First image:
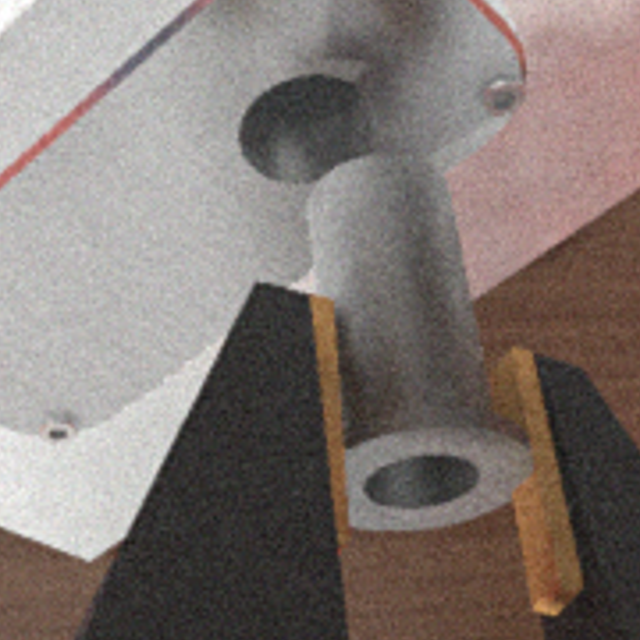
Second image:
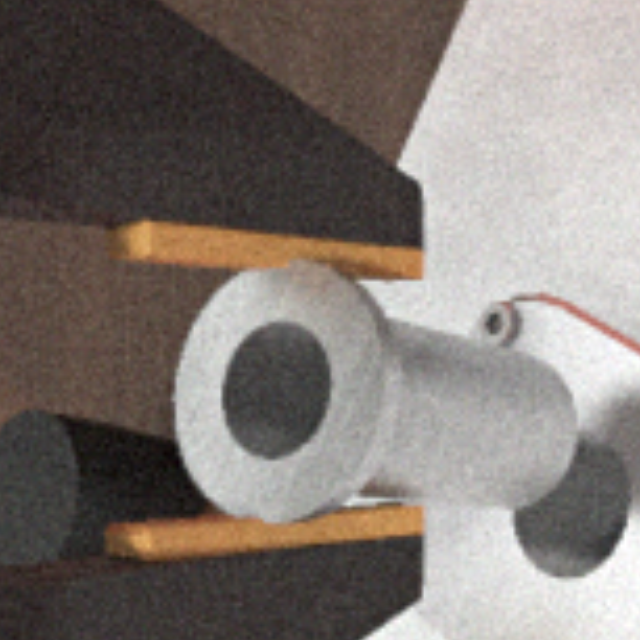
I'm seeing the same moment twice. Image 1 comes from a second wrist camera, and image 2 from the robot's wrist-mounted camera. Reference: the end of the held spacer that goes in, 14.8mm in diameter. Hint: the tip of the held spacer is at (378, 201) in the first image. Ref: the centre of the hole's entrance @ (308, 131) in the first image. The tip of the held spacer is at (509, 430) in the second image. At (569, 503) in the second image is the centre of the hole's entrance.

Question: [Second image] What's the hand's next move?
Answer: Tilt the held spacer's tail end 9° farther from the camera, pivoting on its leading end. Move the held spacer 6 mm down in the image and 1 mm closer to the camera. Then slide it straight in.
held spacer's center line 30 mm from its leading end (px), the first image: (418, 458)
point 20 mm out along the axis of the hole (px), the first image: (341, 264)
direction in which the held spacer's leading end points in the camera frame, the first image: [-0.10, -0.81, 0.57]
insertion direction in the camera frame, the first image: [-0.17, -0.72, 0.67]
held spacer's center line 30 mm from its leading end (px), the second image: (296, 393)
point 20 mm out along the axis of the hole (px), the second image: (426, 487)
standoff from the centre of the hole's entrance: 10 mm
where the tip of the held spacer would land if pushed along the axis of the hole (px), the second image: (573, 440)
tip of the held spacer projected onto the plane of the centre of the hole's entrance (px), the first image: (361, 142)

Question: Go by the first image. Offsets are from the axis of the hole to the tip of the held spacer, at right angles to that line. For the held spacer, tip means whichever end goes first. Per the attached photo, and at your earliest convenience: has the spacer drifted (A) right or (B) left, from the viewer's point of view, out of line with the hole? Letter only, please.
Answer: A

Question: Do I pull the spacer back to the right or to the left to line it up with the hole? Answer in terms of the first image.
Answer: left
